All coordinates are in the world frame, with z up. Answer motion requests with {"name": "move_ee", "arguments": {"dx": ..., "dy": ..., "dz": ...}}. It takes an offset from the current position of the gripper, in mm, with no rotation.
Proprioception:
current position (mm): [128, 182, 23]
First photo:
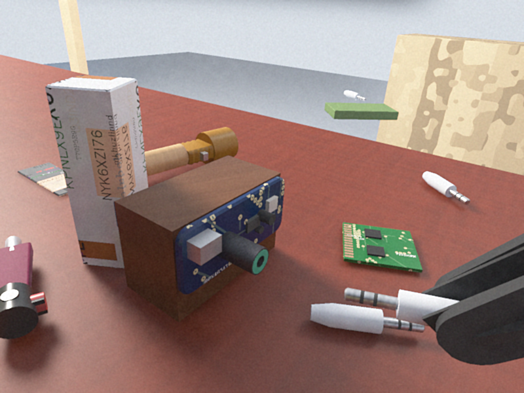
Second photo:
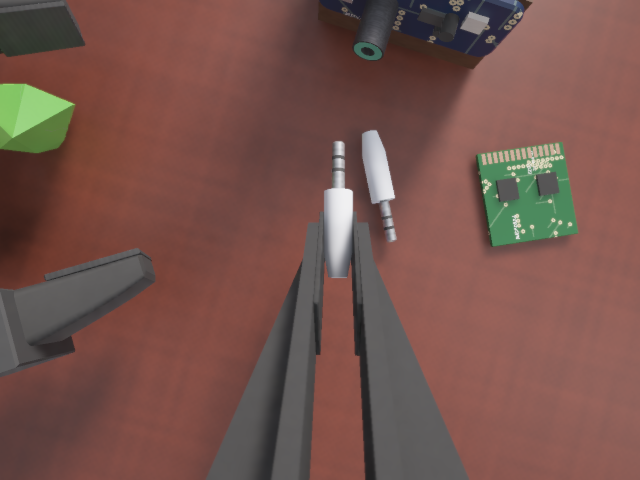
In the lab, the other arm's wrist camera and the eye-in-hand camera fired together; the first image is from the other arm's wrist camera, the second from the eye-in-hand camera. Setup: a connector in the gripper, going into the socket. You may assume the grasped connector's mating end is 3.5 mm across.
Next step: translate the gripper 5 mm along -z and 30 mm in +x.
{"name": "move_ee", "arguments": {"dx": 30, "dy": 0, "dz": -5}}
